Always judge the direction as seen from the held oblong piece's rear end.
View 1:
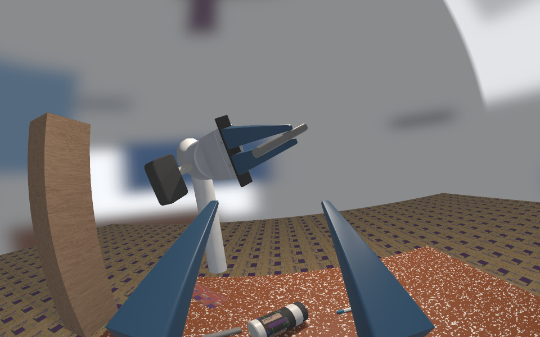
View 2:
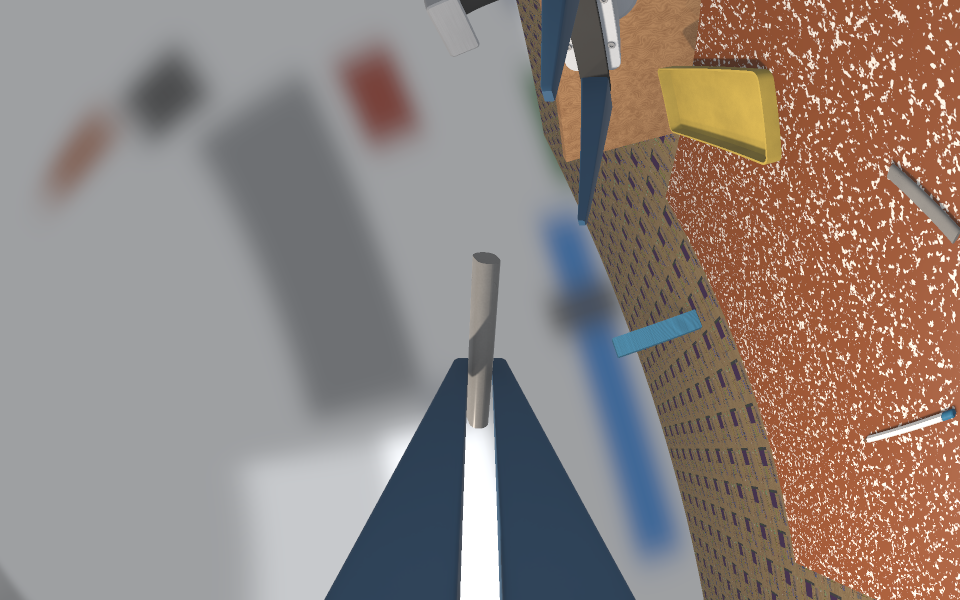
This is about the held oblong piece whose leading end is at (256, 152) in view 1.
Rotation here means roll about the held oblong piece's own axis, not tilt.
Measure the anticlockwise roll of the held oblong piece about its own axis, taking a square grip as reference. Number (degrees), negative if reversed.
-16

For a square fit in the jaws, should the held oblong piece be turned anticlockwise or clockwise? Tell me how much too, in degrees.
16 degrees anticlockwise
